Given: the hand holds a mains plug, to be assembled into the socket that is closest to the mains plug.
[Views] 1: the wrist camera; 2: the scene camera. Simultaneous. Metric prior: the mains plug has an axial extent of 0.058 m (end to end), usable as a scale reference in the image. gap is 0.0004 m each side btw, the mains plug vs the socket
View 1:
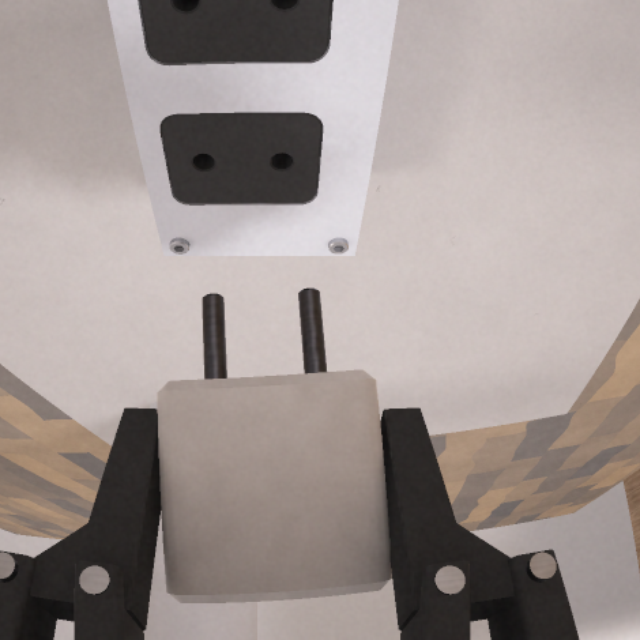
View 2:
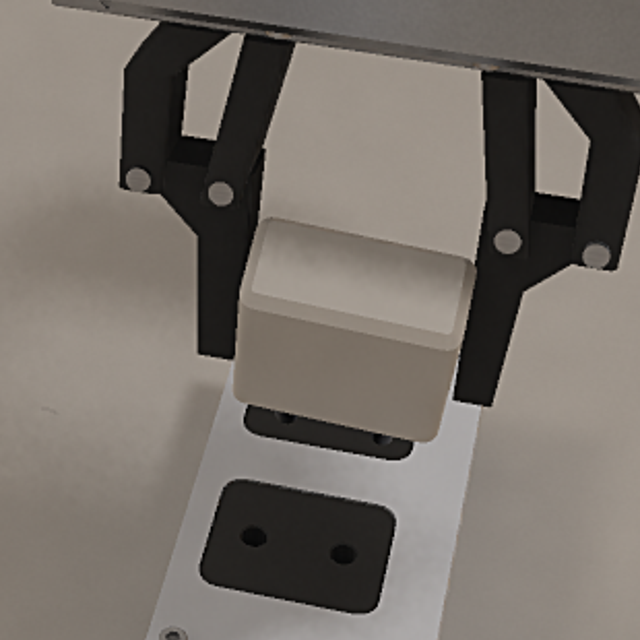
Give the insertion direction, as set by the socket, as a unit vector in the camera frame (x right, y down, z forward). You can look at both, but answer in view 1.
[0.00, -0.81, 0.59]
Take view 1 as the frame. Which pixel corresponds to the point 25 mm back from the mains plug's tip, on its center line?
x=268, y=420
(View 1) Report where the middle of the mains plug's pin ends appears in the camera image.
x=260, y=293
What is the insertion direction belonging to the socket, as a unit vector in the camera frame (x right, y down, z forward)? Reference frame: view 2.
[0.01, 0.72, 0.69]
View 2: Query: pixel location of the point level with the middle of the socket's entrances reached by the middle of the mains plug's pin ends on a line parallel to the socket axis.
x=321, y=549
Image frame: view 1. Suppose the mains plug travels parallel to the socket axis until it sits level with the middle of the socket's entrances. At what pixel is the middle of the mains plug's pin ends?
x=263, y=162
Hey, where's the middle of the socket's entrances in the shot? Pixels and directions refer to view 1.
x=242, y=162
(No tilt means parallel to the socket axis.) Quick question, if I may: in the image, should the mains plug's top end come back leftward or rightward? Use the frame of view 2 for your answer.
It should come back 2° leftward.
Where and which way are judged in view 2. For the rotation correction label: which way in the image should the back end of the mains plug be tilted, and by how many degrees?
Left, 2°
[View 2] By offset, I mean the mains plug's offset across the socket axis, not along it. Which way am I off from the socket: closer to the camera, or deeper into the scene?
Closer to the camera.
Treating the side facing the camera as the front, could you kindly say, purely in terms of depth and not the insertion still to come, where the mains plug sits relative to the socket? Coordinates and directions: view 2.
In front of it
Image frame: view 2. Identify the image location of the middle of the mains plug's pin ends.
x=333, y=425
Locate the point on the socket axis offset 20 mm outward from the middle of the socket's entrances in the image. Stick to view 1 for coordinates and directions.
x=239, y=224
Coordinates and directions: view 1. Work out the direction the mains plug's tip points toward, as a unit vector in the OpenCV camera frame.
[-0.06, -0.94, 0.34]
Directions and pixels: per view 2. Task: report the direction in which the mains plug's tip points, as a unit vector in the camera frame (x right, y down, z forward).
[0.02, 0.49, 0.87]
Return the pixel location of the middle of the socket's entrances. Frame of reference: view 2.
x=298, y=544
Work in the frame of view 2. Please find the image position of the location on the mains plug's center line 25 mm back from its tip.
x=344, y=365
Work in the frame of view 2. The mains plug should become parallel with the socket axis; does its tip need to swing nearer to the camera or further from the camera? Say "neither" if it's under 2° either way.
Nearer
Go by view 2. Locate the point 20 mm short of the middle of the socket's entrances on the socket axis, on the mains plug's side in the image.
x=304, y=481
